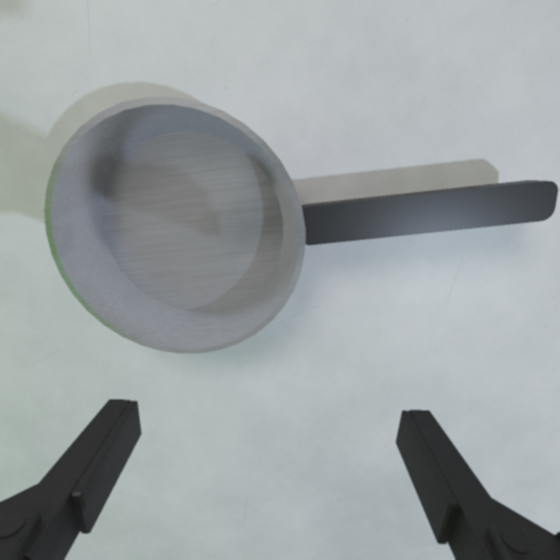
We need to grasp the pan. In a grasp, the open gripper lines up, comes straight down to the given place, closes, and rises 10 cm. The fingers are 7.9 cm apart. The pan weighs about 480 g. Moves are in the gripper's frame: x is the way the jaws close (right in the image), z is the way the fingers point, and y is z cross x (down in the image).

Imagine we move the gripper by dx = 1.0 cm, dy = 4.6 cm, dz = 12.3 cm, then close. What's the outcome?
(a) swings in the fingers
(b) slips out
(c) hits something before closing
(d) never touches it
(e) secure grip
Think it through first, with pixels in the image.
Open fingertips: (231, 343) and (342, 347)
Their height above the table: 1.7 cm
Way in: clear.
Between the pads: nothing. They close 0.5 cm to the side of it.
Answer: d

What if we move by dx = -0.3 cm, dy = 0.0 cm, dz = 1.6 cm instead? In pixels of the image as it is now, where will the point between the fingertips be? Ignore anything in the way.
(261, 387)

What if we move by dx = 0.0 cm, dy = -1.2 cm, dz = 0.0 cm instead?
(271, 389)
